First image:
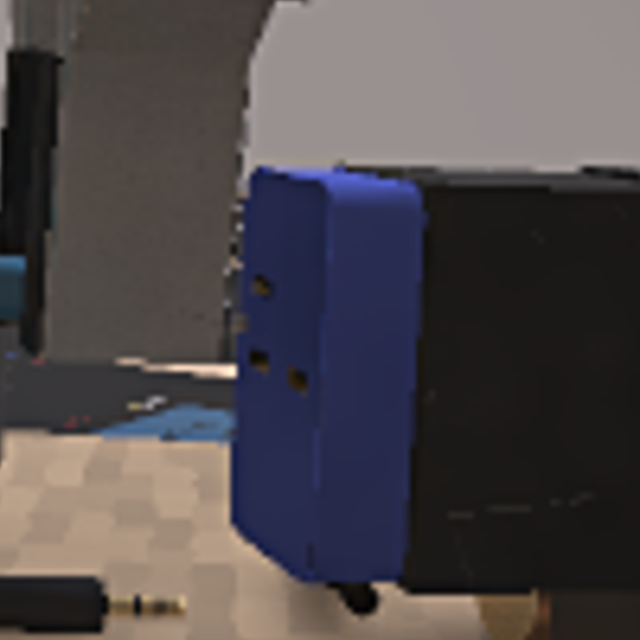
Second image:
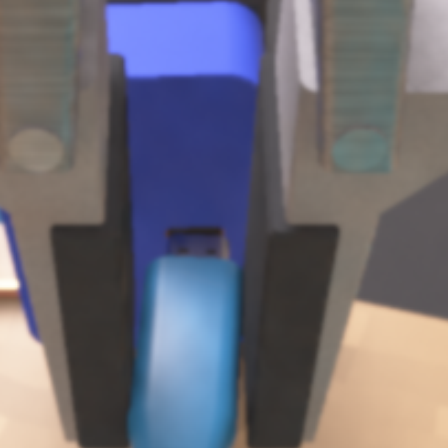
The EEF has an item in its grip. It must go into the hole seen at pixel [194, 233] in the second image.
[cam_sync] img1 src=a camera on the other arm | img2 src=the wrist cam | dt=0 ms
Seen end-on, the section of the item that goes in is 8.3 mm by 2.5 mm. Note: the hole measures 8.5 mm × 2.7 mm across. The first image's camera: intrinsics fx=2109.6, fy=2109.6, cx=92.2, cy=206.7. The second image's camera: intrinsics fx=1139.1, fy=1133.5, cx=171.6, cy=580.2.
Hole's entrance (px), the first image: (297, 379)
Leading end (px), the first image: (240, 321)
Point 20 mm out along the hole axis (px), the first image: (154, 378)
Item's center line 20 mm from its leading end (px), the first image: (94, 300)
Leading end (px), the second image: (198, 241)
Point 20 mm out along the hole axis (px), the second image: (196, 347)
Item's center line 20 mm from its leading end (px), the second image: (188, 352)
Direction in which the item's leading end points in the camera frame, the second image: [0.07, -0.85, 0.53]
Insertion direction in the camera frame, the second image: [0.00, -0.90, 0.43]
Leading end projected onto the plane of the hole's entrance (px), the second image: (197, 192)
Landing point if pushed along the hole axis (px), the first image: (302, 321)
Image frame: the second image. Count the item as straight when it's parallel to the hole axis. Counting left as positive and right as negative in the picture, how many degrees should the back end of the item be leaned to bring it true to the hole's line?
-4°
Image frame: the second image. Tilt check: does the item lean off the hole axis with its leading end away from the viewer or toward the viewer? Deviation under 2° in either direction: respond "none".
Away
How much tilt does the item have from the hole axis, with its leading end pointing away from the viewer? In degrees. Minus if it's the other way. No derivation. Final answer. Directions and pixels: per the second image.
6
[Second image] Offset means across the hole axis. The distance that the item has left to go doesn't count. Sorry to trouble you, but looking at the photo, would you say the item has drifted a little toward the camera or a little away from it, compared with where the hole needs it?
toward
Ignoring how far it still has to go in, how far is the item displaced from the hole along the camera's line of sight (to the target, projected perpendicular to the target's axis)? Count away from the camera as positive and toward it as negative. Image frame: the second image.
-7.9 mm
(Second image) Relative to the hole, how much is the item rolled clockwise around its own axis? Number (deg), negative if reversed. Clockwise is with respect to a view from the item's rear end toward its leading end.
2
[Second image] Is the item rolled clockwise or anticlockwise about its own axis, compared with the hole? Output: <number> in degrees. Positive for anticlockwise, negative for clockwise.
-2
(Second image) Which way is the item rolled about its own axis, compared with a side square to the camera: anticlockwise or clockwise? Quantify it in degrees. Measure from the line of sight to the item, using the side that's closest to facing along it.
2° anticlockwise
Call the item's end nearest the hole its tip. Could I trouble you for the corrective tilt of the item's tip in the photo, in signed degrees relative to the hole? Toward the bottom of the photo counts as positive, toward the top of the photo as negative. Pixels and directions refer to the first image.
-7°
